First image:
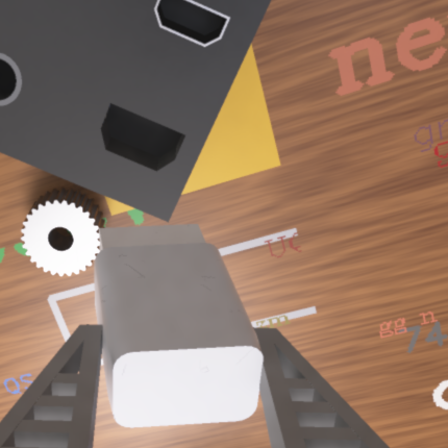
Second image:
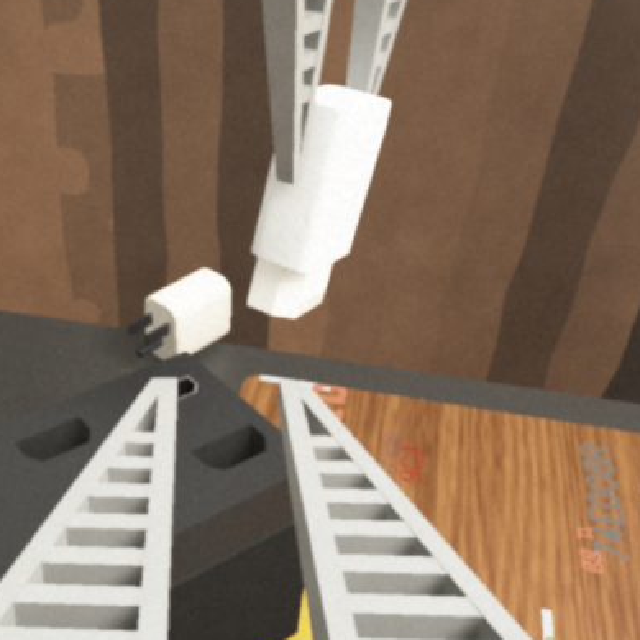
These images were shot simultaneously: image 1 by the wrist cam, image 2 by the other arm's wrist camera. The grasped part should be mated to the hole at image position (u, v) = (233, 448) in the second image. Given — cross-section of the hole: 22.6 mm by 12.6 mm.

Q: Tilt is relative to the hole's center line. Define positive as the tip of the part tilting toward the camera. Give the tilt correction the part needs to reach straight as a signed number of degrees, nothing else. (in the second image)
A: -8.2
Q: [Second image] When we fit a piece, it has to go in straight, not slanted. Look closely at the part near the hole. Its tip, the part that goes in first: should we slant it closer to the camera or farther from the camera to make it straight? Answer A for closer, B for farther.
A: B
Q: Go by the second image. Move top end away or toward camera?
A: toward
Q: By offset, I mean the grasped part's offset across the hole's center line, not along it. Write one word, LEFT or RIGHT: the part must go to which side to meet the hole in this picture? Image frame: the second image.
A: LEFT
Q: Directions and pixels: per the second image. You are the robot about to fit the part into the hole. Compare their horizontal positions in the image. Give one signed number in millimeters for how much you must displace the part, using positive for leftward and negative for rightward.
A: +12 mm
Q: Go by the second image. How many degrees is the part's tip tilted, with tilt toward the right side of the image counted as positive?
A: -9.2°
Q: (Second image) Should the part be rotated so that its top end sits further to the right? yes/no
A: no
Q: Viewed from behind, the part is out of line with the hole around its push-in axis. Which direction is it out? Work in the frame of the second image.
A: Counterclockwise
